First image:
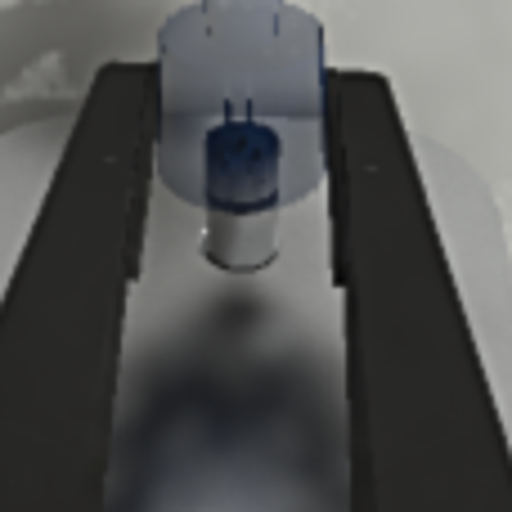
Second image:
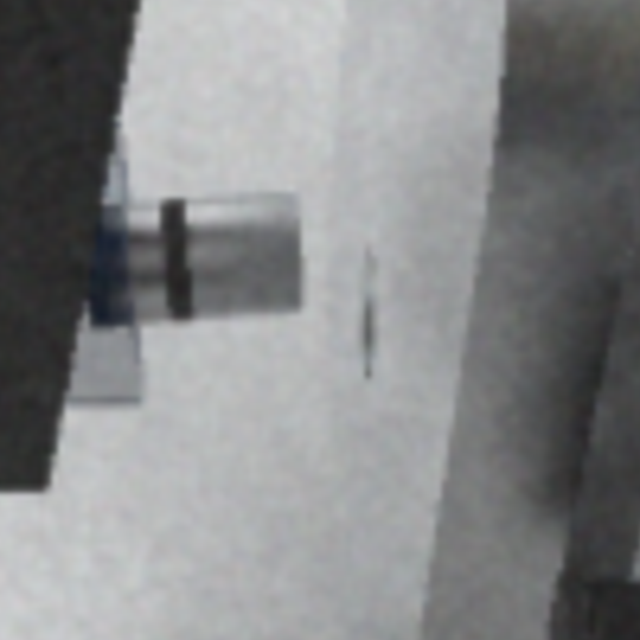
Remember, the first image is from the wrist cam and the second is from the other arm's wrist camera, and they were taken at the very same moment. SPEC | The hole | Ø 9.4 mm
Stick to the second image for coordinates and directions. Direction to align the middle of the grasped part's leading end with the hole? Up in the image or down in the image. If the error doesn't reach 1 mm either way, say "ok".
Down
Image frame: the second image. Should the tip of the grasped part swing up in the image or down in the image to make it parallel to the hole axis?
Down
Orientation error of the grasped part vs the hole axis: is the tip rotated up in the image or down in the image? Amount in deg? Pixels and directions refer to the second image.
Up, 5°
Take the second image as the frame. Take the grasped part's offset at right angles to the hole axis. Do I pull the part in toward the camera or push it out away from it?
Push it out away from the camera, 4.0 mm.
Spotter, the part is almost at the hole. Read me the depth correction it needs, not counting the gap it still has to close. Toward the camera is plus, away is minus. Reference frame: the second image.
-4.0 mm
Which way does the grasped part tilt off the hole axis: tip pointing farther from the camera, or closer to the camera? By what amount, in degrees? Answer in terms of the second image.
Closer, 3°
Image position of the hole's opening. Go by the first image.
(239, 243)
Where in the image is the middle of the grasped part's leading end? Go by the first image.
(242, 246)
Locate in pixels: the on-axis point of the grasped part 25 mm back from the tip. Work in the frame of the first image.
(242, 54)
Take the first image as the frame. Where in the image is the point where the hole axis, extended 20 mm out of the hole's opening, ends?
(244, 109)
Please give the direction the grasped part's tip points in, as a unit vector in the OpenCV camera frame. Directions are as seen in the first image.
[-0.02, 0.88, 0.47]
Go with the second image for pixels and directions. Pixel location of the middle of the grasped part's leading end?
(300, 251)
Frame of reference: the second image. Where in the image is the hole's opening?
(367, 317)
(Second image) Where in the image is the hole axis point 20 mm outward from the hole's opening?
(73, 313)
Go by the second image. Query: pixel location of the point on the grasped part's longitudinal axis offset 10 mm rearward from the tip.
(150, 263)
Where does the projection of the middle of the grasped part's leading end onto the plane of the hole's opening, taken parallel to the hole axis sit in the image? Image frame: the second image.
(374, 252)
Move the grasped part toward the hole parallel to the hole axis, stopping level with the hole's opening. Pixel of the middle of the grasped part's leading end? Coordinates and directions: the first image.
(240, 278)
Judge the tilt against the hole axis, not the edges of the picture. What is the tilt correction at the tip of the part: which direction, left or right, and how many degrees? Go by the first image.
Left, 2°
